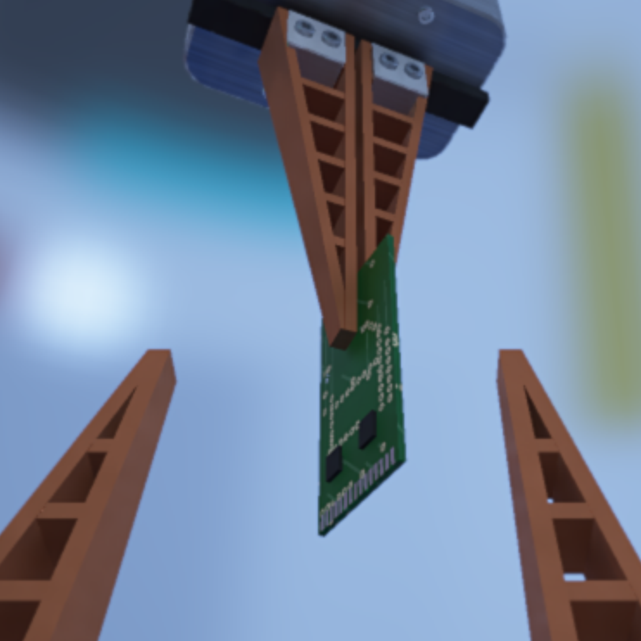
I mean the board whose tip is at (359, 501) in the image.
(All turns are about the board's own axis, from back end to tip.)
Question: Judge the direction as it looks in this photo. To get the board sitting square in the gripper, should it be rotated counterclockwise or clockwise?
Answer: counterclockwise

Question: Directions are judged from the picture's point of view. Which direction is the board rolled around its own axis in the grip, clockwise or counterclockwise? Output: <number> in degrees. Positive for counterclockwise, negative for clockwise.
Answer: -6.8
